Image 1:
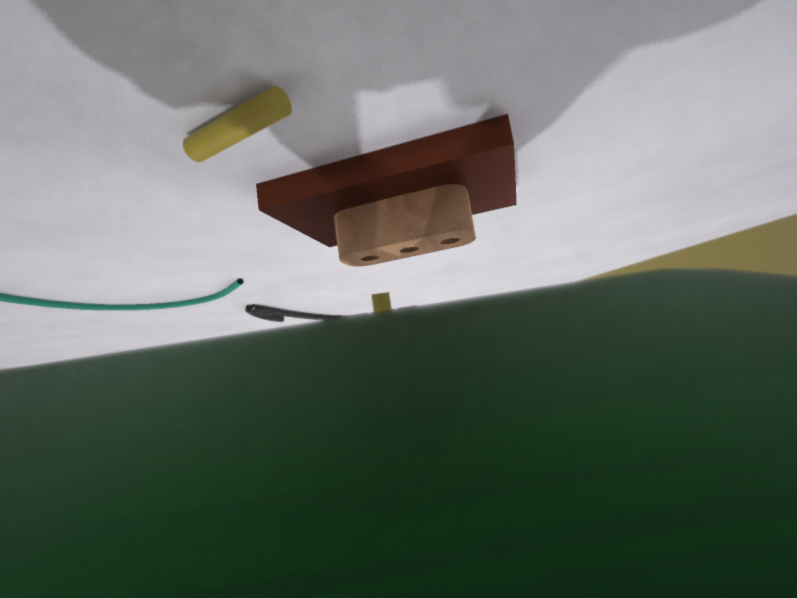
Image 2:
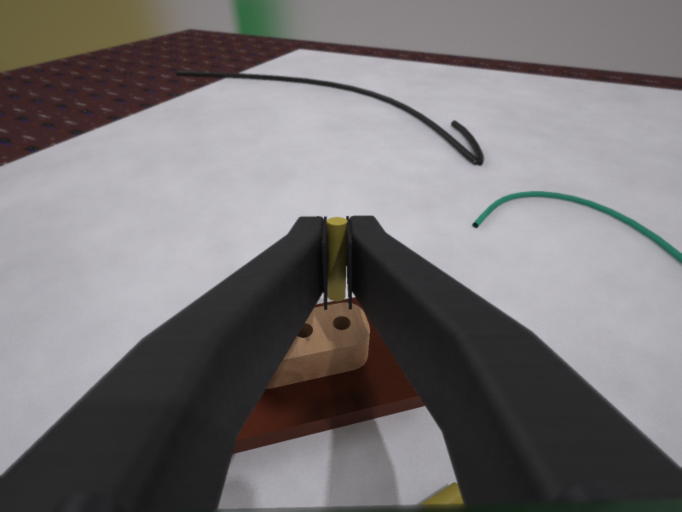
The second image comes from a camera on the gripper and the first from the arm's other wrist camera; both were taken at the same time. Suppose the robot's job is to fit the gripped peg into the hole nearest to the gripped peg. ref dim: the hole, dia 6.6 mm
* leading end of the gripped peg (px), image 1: (380, 293)
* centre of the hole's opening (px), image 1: (370, 258)
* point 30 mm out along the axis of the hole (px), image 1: (382, 345)
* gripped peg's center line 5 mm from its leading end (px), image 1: (382, 307)
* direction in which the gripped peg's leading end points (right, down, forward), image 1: [-0.14, -0.99, -0.02]
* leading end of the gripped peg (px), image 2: (336, 296)
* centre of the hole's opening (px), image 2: (341, 323)
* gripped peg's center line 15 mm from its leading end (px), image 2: (336, 258)
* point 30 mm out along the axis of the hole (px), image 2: (341, 260)
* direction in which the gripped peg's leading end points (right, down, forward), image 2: [-0.01, 0.87, 0.49]
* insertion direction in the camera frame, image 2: [0.00, 0.77, 0.64]
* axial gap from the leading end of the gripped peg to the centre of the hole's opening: 12.2 mm
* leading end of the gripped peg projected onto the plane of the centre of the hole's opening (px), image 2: (337, 319)
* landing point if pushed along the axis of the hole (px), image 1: (375, 258)

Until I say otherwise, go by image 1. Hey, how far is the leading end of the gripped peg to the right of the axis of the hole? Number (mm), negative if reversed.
1.8

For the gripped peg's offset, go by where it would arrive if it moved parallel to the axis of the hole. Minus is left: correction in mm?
-1.8 mm

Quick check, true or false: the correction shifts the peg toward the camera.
True

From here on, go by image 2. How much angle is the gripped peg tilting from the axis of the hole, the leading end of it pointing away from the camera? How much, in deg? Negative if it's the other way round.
-10.2

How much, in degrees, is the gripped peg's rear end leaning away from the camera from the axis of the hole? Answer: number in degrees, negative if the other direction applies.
10.2

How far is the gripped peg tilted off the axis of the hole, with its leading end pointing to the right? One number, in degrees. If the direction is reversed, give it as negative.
-0.7
